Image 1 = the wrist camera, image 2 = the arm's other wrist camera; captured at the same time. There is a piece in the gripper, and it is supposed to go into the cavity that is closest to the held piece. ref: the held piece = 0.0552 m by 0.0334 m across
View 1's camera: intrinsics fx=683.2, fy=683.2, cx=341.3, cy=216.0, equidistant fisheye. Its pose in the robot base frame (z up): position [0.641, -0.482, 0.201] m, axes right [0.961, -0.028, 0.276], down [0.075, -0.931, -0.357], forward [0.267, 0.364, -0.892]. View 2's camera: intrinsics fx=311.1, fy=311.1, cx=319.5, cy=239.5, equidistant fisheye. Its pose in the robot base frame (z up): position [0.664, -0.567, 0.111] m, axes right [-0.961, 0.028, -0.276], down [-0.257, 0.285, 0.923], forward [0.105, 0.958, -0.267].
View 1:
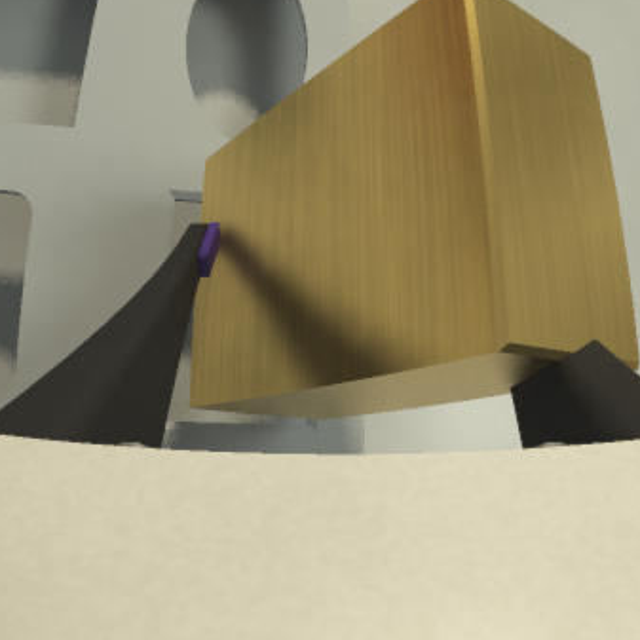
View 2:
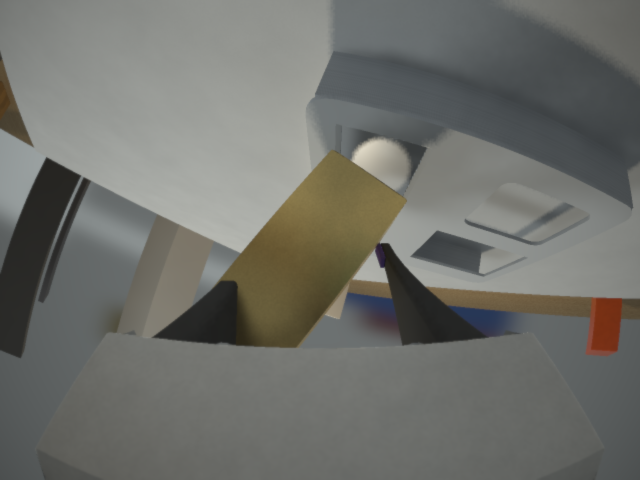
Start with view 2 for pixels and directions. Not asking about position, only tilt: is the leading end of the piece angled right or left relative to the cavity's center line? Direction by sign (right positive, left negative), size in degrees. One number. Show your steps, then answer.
Leading end at (361, 201)
50 mm back along its center line: (289, 292)
If it were straight, that would be at (330, 313)
The difference has a component of 46.0 px left
At about 2.48 px/mm, that's 46.0 / 2.48 = 18.5 mm
Its tail end leans asin(18.5 / 50) = 22° that way, so its leading end points right
=> 22
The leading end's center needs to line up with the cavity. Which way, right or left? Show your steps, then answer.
Leading end at (361, 201), cavity at (374, 173)
Gap along the axis ≈ 15.8 mm
Pushed straight in, it lands at (368, 171)
Its miss has a component of 6.2 px left
Scale that way ≈ 2.17 px/mm
Offset = 6.2 / 2.17 = 2.9 mm
=> Right
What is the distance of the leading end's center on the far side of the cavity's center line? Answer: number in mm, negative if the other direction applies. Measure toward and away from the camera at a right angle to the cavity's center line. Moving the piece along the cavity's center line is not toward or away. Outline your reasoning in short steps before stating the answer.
View 2: leading end at (361, 201), cavity at (374, 173)
View 1: leading end at (260, 292), cavity at (238, 308)
Let g be the gap along the axis, d the offset away from view 2's camera, and s the offset to the right in view 2
s ≈ -2.8 mm
In view 2 it looks 13.7 mm out along the axis: 0.87 g + 0.5 d + 0.01 s = 13.7
In view 1 it looks 5.7 mm out along the axis: 0.27 g + 0.85 d - 0.46 s = 5.7
Solving: g = 15.7 mm, d = 0.2 mm
=> 0.2
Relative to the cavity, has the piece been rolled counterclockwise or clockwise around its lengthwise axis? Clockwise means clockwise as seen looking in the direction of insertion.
Clockwise
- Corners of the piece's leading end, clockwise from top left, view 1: (206, 166), (318, 200), (316, 415), (191, 403)
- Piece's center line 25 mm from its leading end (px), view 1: (327, 265)
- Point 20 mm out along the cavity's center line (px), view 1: (251, 287)
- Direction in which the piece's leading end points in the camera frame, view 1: [-0.61, 0.30, 0.73]
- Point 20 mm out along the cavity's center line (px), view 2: (365, 211)
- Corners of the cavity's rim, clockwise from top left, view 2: (340, 127), (427, 150), (398, 206), (337, 190)
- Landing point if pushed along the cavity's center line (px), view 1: (250, 308)
